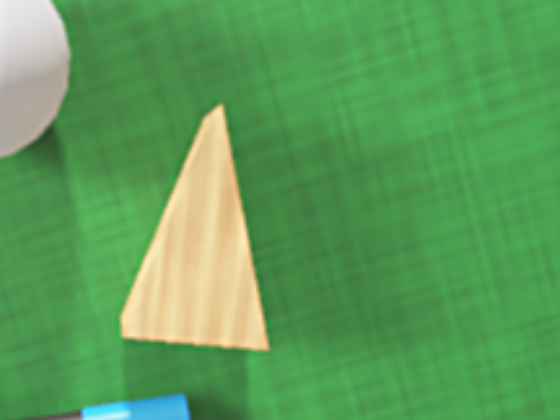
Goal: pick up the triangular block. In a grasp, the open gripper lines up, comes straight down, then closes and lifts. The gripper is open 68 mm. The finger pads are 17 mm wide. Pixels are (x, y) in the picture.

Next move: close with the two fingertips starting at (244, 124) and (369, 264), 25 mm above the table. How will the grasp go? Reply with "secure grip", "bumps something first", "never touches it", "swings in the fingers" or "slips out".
bumps something first
